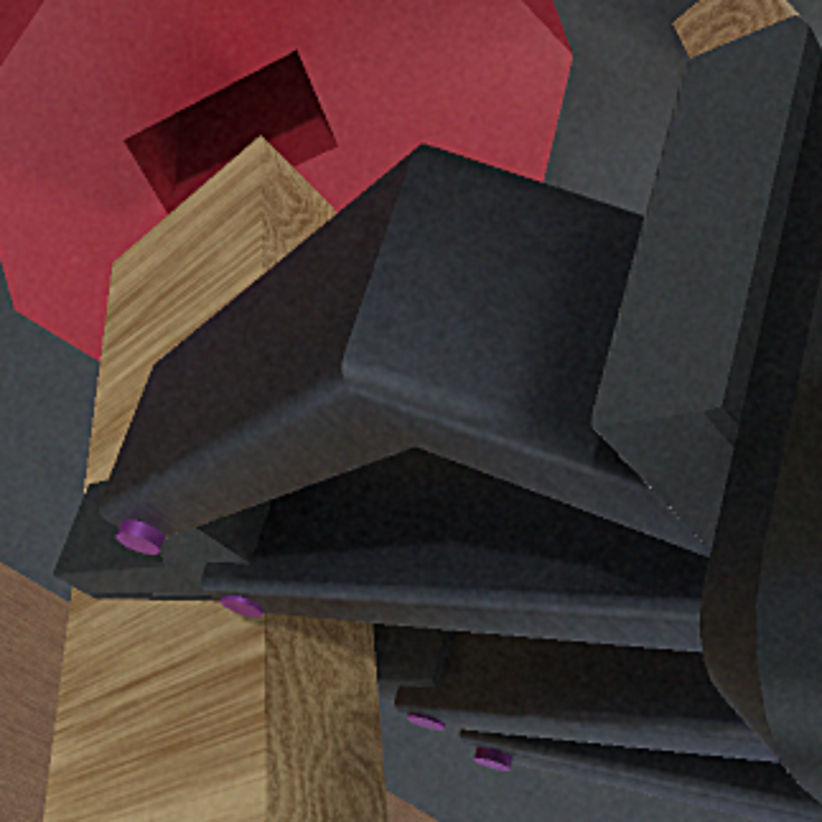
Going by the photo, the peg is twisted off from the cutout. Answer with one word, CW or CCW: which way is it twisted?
CCW
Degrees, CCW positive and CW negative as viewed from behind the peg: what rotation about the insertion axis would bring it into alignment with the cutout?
-17°
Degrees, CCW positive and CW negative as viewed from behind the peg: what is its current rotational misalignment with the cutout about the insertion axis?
17°
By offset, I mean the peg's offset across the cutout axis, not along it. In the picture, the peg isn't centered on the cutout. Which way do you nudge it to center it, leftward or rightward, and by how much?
Rightward, 1 mm
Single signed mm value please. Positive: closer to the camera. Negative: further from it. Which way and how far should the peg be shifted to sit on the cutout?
2
